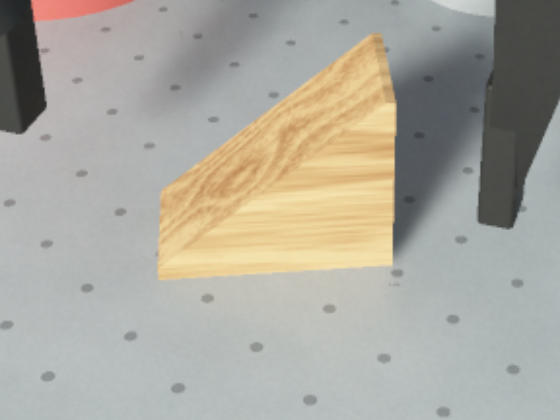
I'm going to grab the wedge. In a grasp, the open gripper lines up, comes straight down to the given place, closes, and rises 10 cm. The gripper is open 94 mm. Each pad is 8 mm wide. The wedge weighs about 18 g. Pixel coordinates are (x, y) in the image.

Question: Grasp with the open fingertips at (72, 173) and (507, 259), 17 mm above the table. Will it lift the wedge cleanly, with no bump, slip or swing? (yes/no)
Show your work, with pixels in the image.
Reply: Way in: clear.
The fingers overlap it by 11 mm from their tips.
They meet a corner or a slope.
That's too steep for friction to hold.
Answer: no
